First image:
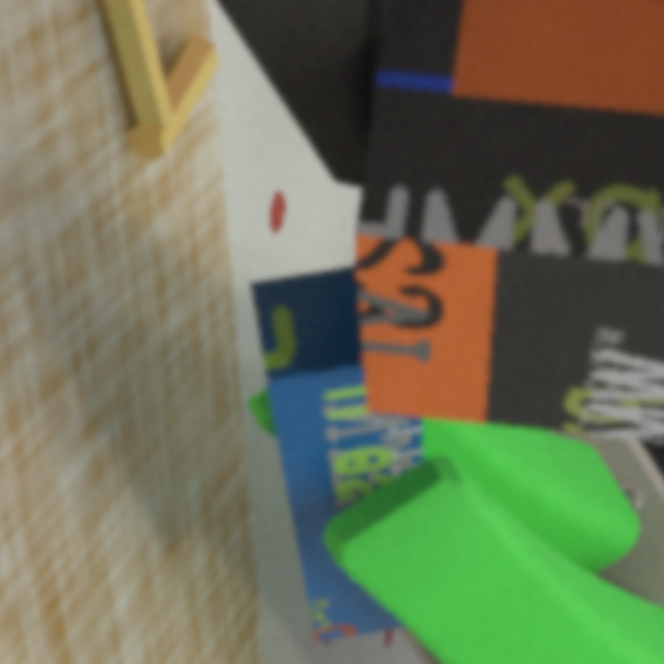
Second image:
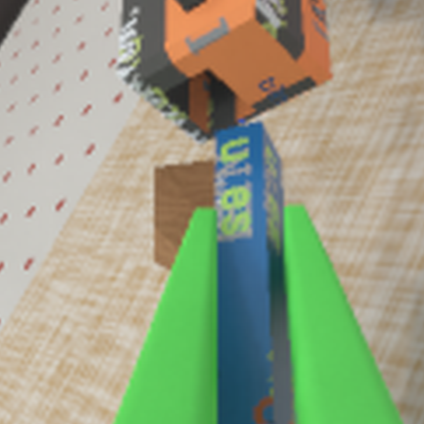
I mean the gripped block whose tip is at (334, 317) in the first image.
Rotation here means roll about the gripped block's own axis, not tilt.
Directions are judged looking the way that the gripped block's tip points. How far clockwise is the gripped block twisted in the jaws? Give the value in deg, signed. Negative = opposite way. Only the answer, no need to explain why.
-18
